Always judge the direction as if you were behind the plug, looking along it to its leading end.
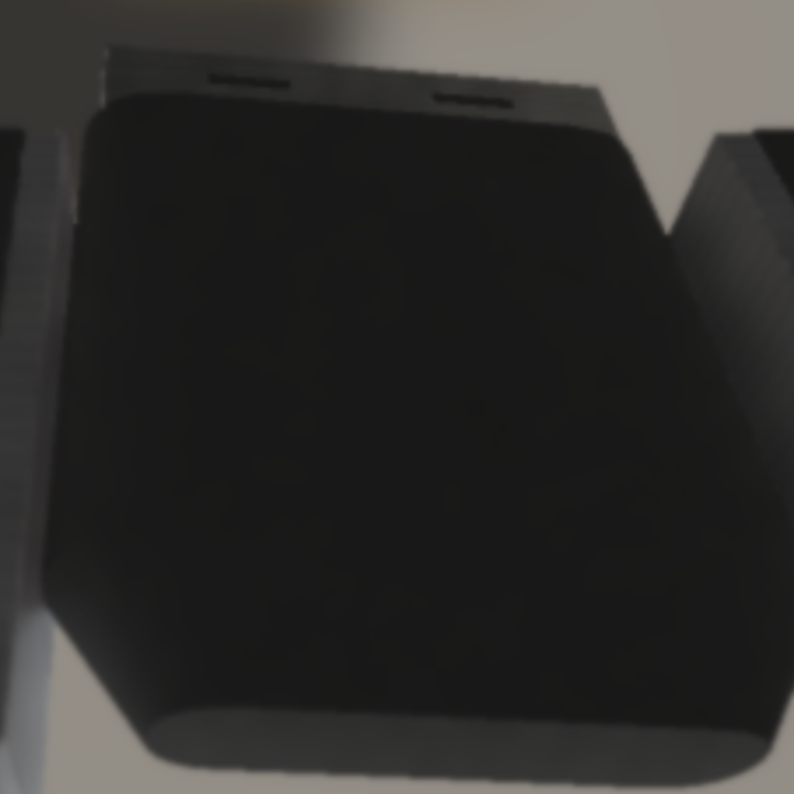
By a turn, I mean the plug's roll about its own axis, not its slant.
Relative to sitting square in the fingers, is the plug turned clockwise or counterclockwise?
Clockwise
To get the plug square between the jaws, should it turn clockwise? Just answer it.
No
